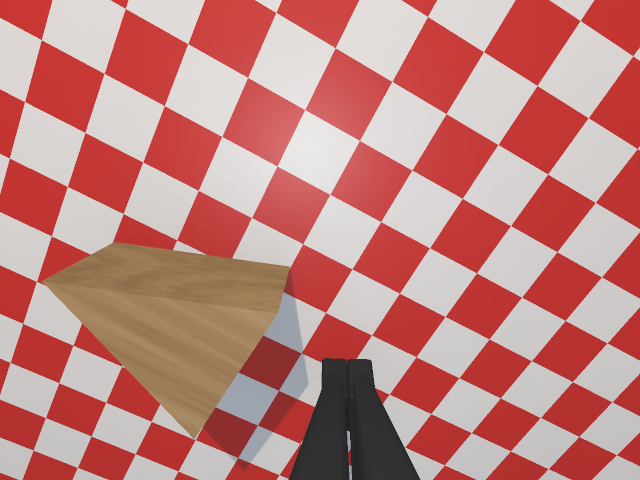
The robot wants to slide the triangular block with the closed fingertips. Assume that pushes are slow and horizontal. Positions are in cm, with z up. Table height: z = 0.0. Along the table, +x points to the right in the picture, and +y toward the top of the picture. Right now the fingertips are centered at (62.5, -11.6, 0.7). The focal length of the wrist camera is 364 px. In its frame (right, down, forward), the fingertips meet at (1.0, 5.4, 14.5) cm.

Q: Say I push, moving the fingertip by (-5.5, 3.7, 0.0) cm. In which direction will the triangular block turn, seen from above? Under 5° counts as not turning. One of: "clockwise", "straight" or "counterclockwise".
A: counterclockwise
